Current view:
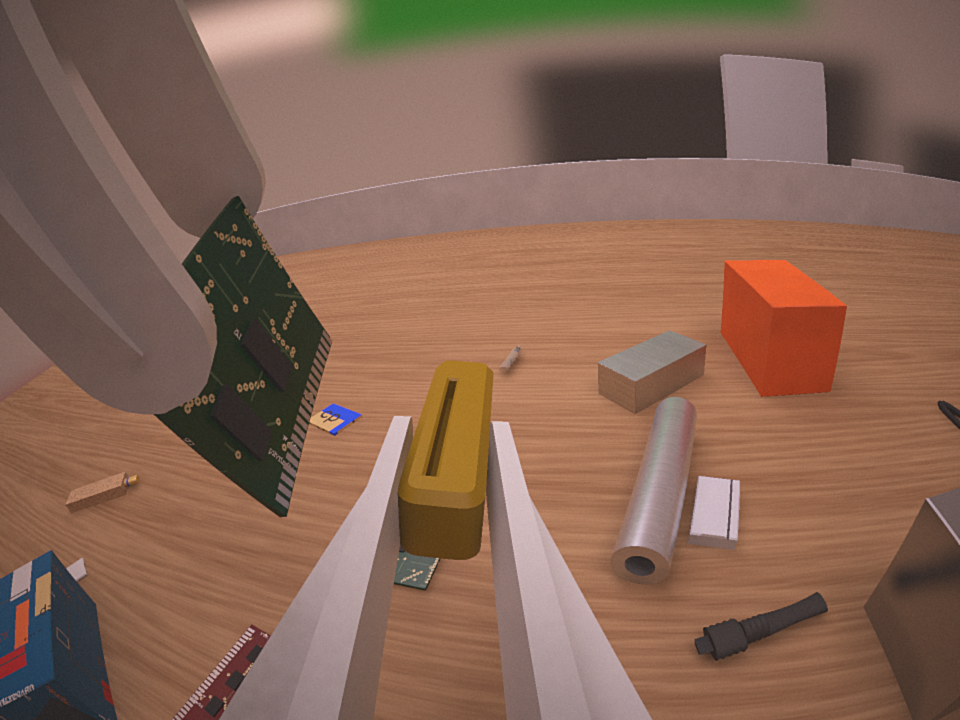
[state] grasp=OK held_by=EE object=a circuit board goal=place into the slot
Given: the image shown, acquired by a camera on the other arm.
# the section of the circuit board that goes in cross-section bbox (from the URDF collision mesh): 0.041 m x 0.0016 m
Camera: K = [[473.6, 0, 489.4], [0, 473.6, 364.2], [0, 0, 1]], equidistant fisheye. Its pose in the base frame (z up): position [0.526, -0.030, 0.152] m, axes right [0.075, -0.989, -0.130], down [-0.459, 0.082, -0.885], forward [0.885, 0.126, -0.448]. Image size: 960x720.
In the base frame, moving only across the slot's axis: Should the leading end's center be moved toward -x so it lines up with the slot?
no

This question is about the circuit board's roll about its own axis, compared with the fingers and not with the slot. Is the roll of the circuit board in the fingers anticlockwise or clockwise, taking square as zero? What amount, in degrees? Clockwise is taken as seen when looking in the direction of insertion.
clockwise, 15.5 degrees

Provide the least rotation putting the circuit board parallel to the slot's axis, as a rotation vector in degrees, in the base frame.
[18, 25, 4]

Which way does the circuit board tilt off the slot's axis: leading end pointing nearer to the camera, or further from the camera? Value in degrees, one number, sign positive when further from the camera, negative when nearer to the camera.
+19.7

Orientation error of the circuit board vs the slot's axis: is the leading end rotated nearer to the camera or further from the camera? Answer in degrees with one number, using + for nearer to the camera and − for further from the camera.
-19.7

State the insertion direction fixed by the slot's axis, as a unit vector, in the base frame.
[-0.06, 0.20, -0.98]

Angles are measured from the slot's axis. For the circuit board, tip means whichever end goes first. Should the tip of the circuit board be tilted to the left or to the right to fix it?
The tip should be tilted to the left.

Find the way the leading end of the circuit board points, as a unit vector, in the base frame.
[0.36, -0.12, -0.93]

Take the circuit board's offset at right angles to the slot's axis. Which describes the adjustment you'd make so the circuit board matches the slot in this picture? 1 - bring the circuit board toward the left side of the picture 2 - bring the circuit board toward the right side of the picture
2

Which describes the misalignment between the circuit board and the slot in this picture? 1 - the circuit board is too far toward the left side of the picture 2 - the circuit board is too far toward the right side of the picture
1

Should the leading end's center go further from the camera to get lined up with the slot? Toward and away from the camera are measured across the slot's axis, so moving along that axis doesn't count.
yes

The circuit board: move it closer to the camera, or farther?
Farther
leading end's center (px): (307, 419)
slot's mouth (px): (443, 418)
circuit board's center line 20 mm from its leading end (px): (246, 348)
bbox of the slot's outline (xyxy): [425, 378, 457, 474]
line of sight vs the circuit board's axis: 50.7 degrees
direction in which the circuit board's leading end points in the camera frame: [0.27, 0.64, 0.72]
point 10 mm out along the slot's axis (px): (445, 378)
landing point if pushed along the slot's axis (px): (312, 455)
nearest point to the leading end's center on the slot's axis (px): (444, 384)
